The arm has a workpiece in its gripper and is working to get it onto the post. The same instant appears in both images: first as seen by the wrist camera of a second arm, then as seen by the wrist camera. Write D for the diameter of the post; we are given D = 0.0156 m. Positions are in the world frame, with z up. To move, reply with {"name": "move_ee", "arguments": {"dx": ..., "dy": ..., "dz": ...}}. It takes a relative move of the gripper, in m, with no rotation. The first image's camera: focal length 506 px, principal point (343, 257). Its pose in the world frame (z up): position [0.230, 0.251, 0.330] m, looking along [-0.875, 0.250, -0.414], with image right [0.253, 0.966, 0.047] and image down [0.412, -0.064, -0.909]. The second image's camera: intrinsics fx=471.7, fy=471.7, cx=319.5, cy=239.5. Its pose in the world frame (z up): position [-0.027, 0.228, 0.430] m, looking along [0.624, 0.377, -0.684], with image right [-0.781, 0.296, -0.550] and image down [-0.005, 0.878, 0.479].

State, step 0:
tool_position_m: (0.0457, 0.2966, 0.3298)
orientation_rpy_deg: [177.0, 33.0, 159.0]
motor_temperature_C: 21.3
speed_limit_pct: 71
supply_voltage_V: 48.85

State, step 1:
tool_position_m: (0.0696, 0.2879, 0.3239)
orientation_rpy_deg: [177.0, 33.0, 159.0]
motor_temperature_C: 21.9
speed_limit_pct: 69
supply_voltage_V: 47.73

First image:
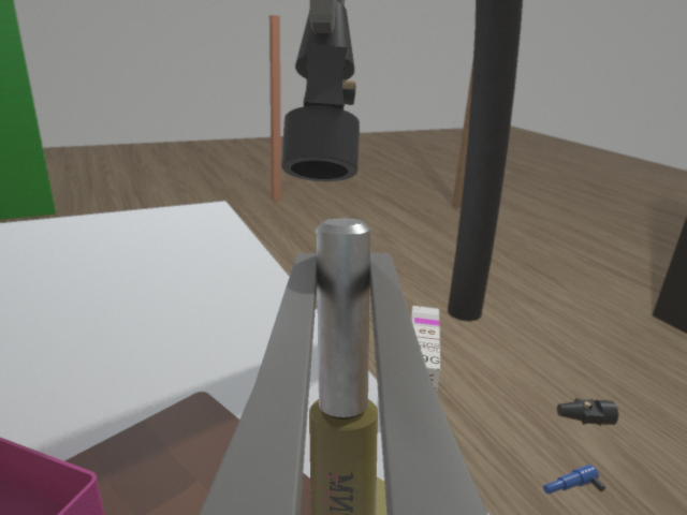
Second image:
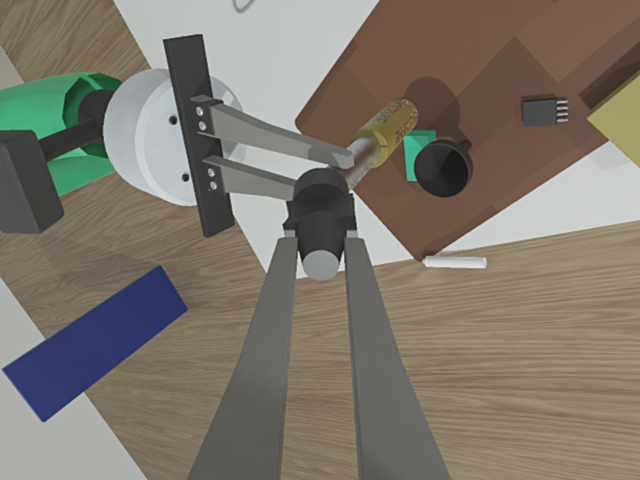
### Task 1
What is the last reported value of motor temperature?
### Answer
21.9 C
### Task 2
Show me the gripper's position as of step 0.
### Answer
(0.0457, 0.2966, 0.3298)
